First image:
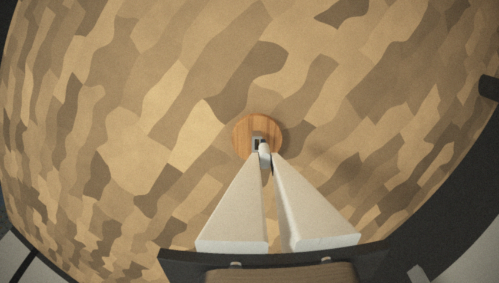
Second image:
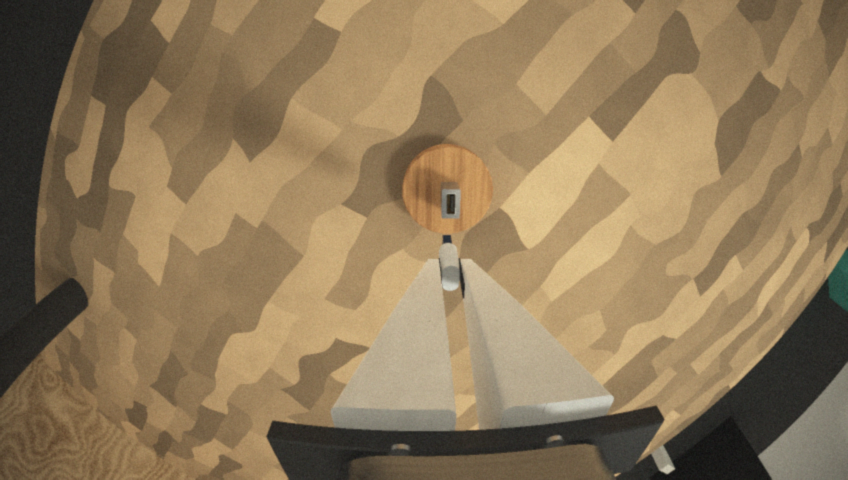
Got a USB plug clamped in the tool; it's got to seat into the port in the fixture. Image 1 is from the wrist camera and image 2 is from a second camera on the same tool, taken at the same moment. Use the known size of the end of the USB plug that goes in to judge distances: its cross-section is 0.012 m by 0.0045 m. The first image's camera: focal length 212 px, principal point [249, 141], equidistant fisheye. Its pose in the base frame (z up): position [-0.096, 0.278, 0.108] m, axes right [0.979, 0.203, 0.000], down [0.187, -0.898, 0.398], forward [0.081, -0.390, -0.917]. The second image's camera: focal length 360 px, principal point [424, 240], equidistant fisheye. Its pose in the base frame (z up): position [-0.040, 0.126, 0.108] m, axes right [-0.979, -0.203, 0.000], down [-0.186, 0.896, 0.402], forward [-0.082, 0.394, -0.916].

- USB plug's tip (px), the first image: [262, 145]
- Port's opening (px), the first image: [256, 144]
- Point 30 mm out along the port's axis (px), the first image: [257, 157]
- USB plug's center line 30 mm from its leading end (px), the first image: [264, 159]
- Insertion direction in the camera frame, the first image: [0.00, -0.40, 0.92]
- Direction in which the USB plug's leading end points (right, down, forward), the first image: [0.00, -0.35, 0.94]
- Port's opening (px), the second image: [450, 204]
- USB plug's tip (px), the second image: [446, 244]
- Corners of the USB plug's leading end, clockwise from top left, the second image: [442, 234], [450, 234], [450, 254], [441, 254]
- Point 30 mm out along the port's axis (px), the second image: [454, 222]
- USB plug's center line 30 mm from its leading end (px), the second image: [450, 274]
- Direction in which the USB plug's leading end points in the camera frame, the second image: [0.00, -0.45, 0.89]
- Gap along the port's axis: 30.0 mm
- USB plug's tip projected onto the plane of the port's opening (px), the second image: [443, 224]
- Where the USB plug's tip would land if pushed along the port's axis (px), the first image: [261, 133]

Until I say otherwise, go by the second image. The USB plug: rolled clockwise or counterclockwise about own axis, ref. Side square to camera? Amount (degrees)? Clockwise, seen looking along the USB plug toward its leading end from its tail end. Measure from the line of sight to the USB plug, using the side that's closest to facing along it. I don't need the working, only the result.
Clockwise, 8 deg

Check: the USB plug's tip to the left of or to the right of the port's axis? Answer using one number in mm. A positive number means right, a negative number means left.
-6.6

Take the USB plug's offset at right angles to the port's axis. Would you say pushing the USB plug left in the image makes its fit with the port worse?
Yes

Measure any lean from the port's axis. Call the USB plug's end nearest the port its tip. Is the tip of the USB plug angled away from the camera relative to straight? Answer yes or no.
no

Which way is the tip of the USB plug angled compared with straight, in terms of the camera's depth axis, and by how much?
Toward the camera, 3°

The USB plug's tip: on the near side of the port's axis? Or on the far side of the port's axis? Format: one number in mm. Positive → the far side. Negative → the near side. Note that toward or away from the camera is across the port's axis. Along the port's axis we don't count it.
12.0

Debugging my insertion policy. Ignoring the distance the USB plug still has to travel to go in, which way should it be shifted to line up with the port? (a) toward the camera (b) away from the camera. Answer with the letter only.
a
